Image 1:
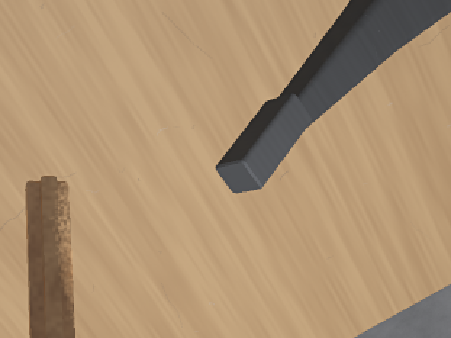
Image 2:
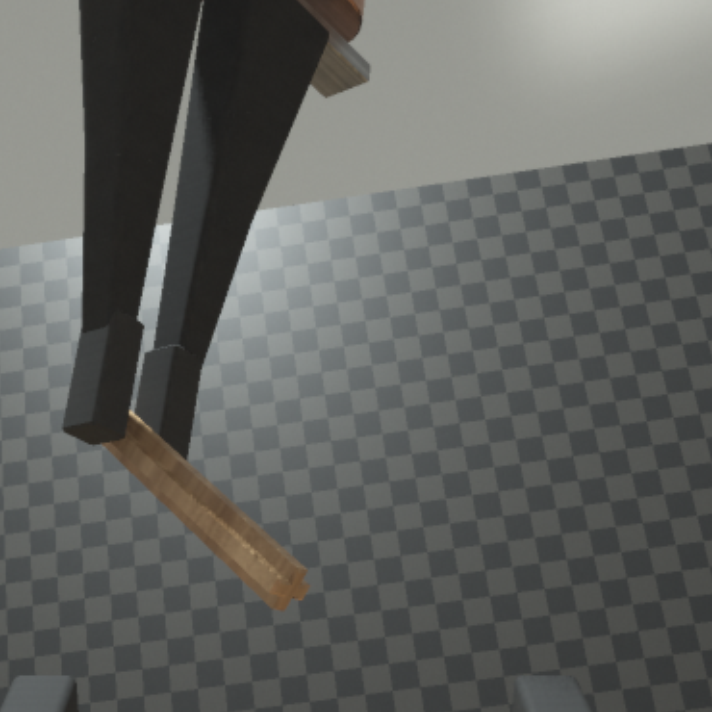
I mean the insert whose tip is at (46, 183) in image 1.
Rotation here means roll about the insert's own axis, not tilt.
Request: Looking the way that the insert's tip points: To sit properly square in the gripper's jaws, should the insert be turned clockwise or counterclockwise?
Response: counterclockwise
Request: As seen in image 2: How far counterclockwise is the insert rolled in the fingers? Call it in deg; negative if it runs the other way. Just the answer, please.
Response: 7
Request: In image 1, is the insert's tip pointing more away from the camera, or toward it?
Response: away
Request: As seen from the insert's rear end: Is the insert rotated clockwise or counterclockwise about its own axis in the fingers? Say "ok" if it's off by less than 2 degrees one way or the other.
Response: clockwise
